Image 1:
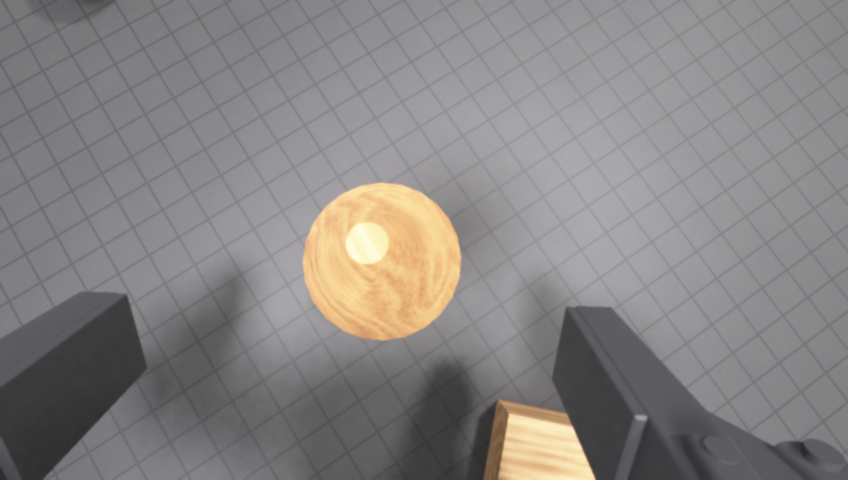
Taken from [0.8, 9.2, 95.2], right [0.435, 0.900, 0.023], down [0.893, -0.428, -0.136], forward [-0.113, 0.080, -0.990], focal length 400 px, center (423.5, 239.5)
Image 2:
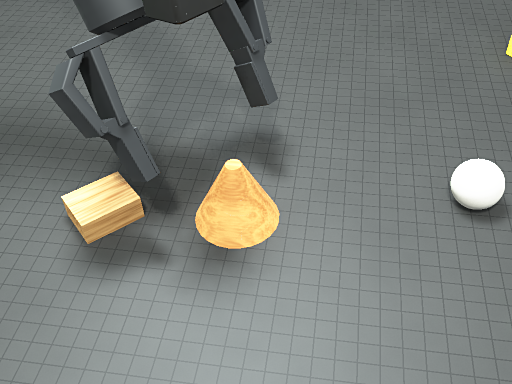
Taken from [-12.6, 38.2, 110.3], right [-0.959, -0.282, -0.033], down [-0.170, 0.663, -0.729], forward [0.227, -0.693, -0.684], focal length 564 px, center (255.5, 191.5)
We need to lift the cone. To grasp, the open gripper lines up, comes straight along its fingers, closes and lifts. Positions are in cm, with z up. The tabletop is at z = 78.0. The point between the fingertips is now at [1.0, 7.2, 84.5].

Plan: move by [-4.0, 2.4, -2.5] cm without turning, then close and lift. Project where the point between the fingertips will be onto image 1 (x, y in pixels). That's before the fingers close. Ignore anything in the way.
[377, 189]

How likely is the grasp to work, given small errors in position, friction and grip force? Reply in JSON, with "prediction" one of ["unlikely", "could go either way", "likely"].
{"prediction": "unlikely"}

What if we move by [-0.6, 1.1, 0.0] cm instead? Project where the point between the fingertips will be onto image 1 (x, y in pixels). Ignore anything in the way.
[380, 297]

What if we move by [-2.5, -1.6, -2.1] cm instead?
[282, 278]

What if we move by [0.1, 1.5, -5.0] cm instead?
[408, 308]
